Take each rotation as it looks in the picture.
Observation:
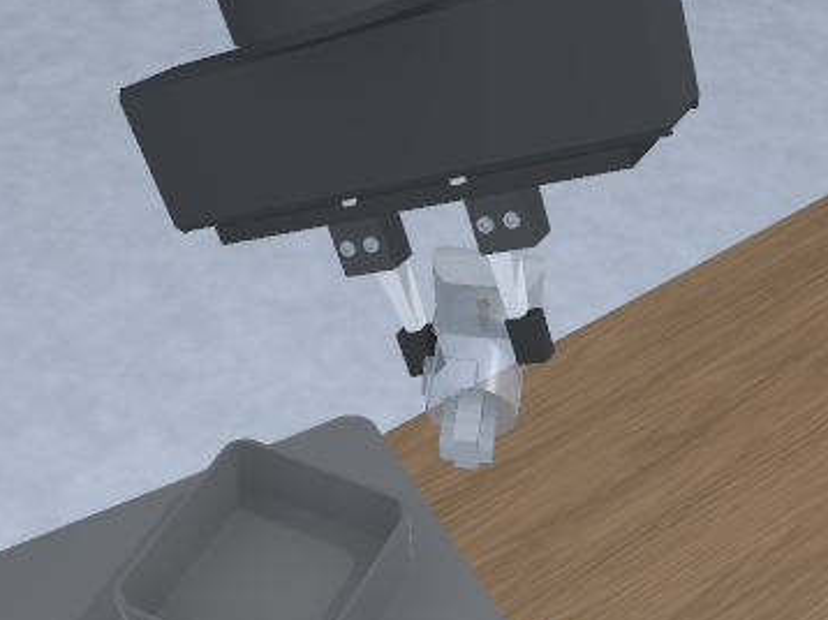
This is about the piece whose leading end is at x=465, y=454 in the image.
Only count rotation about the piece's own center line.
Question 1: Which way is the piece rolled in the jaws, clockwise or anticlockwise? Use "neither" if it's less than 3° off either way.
Clockwise
